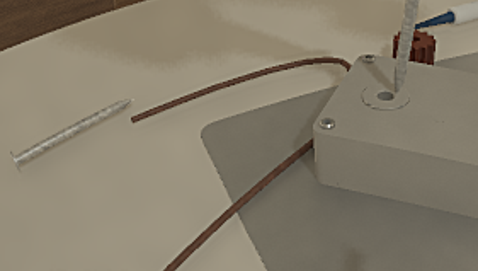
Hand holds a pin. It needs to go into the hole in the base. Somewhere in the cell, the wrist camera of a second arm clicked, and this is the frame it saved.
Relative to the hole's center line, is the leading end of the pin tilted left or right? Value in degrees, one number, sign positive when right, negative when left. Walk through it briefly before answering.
Leading end at [396, 93]
30 mm back along its center line: [407, 32]
If it were straight, that would be at [400, 29]
The difference has a component of 6.8 px right
At about 2.64 px/mm, that's 6.8 / 2.64 = 2.6 mm
Its rear end leans asin(2.6 / 30) = 5° that way, so its leading end points left
Final answer: -5
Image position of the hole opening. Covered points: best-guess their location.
[385, 94]
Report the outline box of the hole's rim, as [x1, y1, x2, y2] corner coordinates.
[377, 90, 394, 99]
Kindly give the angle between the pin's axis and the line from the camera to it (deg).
52°
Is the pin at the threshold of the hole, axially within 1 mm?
yes
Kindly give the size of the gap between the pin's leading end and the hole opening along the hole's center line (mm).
0.2 mm
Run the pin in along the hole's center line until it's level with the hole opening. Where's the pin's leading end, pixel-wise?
[396, 93]
